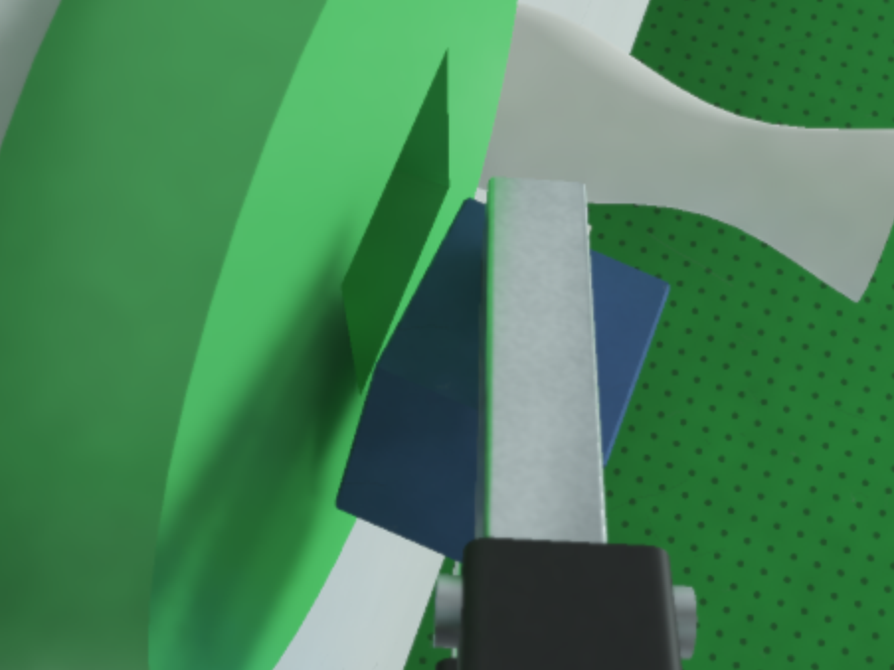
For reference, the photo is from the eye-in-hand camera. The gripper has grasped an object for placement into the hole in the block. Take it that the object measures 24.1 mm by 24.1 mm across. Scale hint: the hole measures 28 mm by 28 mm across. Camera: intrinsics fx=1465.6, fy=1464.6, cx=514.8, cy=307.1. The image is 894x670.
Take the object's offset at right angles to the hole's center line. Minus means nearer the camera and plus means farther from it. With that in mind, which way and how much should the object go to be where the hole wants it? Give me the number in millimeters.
+5.0 mm
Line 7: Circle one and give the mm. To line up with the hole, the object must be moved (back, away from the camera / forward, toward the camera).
Back, away from the camera, 5.0 mm
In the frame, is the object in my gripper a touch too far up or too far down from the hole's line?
down
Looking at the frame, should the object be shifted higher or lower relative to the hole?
Higher
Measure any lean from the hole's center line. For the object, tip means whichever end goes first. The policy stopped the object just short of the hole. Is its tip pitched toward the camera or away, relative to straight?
Its tip is pitched toward the camera.
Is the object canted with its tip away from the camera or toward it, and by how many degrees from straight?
Tip toward the camera, 4.8°
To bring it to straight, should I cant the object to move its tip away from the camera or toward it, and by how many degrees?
Tip away from the camera, 4.8°
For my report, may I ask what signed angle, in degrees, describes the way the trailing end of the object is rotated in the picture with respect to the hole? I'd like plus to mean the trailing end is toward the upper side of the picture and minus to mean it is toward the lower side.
-5.0°
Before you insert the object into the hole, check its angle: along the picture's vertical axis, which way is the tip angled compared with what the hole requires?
Up
